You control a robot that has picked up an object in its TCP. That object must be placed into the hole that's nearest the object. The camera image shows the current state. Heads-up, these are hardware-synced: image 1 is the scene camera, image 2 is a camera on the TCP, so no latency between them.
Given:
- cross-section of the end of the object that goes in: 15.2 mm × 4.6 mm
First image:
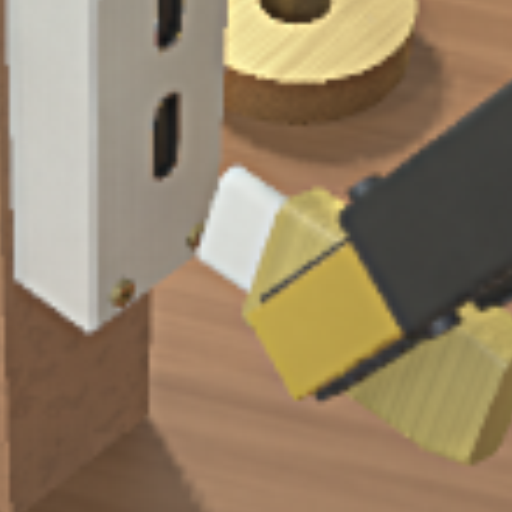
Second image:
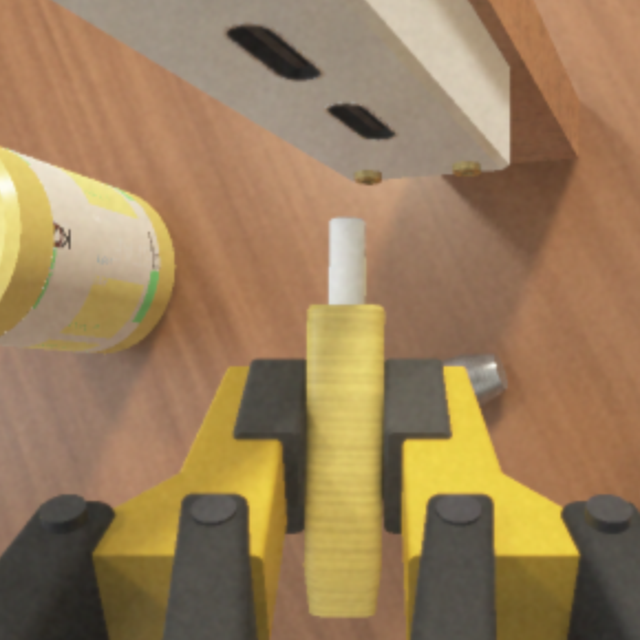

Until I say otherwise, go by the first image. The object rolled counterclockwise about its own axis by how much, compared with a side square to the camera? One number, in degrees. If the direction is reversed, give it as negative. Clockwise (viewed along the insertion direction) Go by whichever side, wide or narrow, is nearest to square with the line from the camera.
31.8
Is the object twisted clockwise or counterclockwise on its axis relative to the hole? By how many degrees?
21.1° clockwise
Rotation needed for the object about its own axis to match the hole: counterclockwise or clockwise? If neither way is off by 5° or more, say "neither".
Counterclockwise
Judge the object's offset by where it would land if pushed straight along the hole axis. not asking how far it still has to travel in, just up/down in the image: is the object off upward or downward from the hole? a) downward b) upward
a
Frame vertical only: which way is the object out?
Toward the bottom
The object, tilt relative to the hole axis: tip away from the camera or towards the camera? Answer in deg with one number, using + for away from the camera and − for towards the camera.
0.0
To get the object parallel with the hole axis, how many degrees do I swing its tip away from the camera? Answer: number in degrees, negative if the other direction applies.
0.0
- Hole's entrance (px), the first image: (166, 136)
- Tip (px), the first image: (218, 212)
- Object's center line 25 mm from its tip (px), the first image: (355, 305)
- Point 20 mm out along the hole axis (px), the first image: (272, 207)
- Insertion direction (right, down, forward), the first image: [-0.72, -0.52, 0.46]
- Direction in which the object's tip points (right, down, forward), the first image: [-0.72, -0.52, 0.46]
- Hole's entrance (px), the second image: (362, 122)
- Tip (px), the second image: (349, 228)
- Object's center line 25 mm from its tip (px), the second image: (346, 412)
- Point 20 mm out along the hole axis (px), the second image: (361, 274)
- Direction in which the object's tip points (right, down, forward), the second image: [0.01, -1.00, 0.03]
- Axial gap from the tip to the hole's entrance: 13.2 mm
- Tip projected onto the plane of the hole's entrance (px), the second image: (350, 132)
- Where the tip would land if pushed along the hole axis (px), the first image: (149, 165)
